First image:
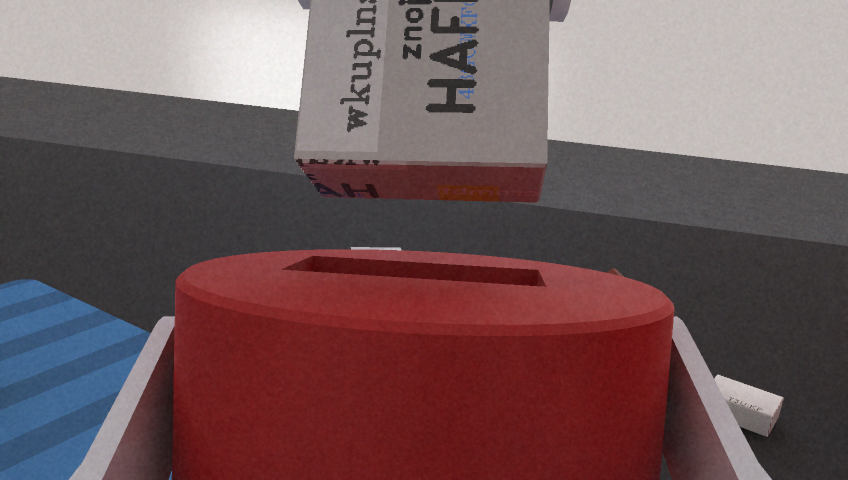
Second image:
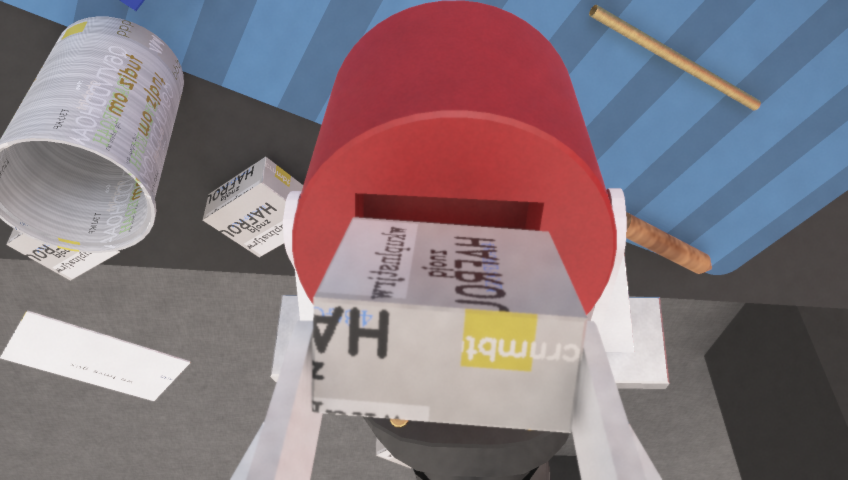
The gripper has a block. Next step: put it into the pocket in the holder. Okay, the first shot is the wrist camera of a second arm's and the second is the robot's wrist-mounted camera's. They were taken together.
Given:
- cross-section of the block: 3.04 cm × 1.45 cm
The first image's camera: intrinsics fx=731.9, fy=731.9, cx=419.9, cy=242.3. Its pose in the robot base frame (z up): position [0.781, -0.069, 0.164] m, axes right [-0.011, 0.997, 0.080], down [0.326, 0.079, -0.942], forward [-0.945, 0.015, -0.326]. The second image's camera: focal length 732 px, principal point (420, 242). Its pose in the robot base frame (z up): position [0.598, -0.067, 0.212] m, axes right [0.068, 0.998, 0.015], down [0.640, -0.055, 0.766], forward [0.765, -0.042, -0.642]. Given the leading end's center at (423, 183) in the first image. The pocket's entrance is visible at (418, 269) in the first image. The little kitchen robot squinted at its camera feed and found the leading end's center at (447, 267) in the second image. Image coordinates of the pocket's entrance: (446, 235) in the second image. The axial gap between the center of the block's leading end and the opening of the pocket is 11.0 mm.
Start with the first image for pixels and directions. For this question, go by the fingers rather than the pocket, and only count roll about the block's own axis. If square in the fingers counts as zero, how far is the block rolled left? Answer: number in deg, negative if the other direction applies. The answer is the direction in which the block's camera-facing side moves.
4
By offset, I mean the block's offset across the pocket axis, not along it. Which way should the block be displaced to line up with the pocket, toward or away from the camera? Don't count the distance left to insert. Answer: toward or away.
toward
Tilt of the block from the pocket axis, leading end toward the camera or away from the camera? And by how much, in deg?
19 degrees toward
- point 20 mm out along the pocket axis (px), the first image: (426, 111)
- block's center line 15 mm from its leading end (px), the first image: (429, 77)
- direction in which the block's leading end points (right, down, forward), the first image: [-0.06, 0.97, -0.24]
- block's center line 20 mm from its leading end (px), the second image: (446, 317)
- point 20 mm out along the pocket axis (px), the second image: (446, 313)
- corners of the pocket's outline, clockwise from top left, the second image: (354, 193), (544, 202), (532, 275), (356, 266)
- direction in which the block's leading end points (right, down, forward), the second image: [0.04, -0.29, 0.95]
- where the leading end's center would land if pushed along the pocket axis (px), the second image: (447, 227)
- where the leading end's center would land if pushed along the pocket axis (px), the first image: (419, 268)
